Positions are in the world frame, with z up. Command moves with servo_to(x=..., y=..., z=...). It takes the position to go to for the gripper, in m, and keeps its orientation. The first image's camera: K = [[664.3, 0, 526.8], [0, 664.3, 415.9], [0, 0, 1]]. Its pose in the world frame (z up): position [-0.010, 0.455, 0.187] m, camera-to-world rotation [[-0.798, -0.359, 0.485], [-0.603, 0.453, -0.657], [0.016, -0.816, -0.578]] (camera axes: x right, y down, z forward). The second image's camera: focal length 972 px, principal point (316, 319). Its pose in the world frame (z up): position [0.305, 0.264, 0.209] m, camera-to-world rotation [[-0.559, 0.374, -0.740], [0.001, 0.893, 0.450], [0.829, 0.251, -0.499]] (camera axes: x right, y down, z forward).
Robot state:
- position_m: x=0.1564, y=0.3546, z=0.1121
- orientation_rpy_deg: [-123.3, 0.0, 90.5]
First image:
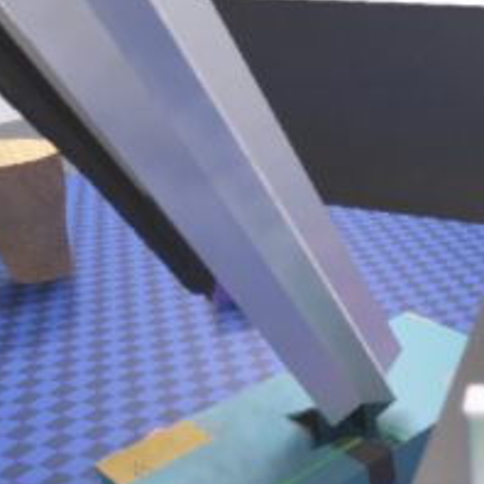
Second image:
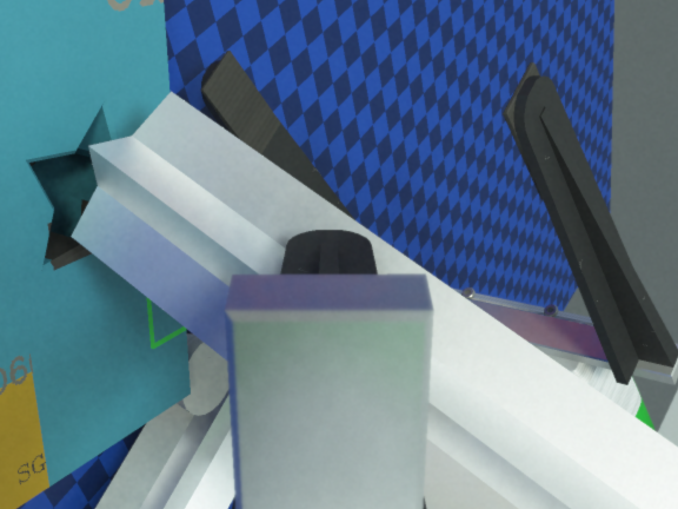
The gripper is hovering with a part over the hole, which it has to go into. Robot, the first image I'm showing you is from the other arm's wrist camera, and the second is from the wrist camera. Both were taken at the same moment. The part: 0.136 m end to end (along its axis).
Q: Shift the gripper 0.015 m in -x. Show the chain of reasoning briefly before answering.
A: Now at x=0.1564, y=0.3546, z=0.1121
Move by x=-0.0150, y=0.0000, z=0.0000
x: 0.1564 - 0.0150 = 0.1414
y: 0.3546 + 0.0000 = 0.3546
z: 0.1121 + 0.0000 = 0.1121
Answer: servo_to(x=0.1414, y=0.3546, z=0.1121)
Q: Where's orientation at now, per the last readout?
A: [-123.3, 0.0, 90.5]
